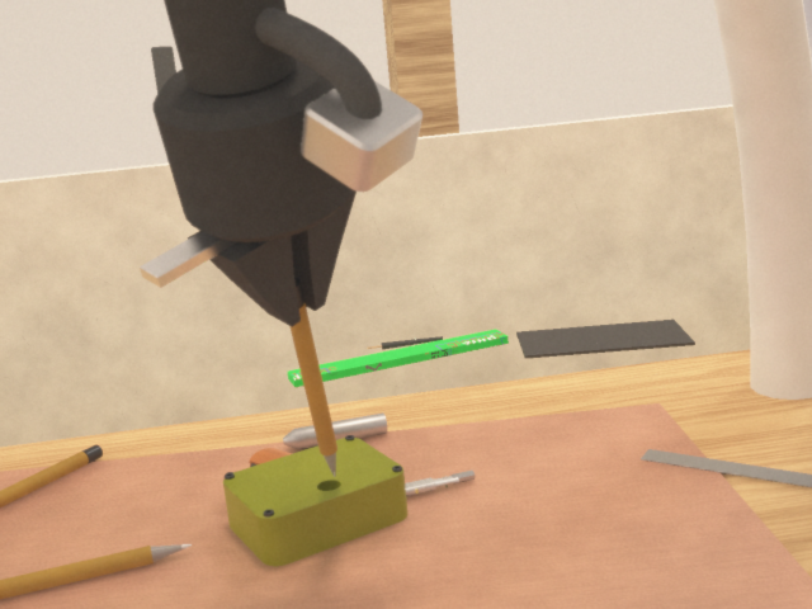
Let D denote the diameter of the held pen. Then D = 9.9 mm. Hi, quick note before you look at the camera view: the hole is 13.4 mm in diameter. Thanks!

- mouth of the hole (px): (328, 485)
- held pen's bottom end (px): (335, 476)
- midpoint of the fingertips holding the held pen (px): (297, 310)
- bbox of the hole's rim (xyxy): [316, 479, 340, 490]
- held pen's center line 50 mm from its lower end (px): (319, 411)
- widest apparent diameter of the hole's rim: 24 px
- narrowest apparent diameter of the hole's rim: 11 px
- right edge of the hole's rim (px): (340, 483)
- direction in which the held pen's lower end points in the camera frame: [0.12, 0.80, 0.59]
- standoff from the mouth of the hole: 3.6 mm
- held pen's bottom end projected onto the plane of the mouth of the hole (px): (335, 482)

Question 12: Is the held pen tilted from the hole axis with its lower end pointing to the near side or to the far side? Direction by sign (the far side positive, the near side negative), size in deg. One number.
20

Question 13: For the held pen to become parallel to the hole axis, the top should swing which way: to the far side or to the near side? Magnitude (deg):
far side, 20 degrees

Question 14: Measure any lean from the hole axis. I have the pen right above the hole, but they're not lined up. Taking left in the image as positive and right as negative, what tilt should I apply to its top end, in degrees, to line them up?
-5°
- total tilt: 21 degrees
